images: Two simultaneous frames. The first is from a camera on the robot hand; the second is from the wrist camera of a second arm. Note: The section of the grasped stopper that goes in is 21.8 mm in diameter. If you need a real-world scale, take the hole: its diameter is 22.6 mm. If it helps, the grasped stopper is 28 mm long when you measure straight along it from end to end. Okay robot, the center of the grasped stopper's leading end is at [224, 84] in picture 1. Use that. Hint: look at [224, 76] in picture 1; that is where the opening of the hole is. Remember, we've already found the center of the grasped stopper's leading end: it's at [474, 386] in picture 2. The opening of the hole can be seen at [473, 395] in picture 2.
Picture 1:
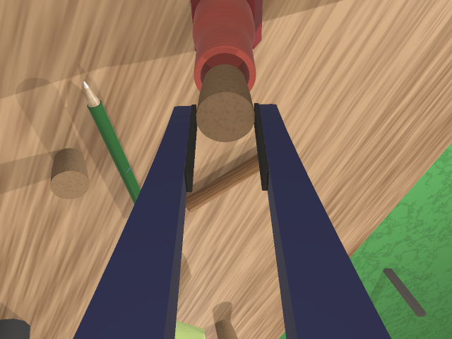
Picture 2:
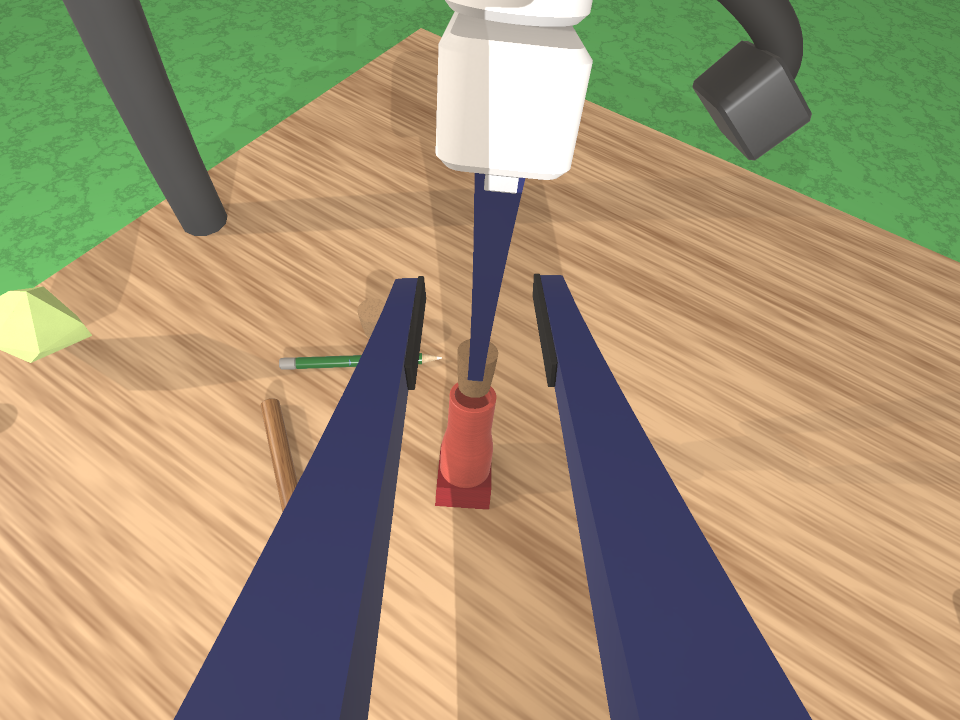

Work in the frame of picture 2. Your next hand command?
It's lined up and straight, so push it straight in.
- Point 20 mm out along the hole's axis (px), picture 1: [225, 98]
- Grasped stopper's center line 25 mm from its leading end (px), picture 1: [225, 114]
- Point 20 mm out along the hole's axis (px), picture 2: [475, 371]
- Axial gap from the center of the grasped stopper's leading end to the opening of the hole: 7.3 mm
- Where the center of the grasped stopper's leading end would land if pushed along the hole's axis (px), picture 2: [473, 394]
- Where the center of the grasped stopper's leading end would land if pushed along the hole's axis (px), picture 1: [224, 76]
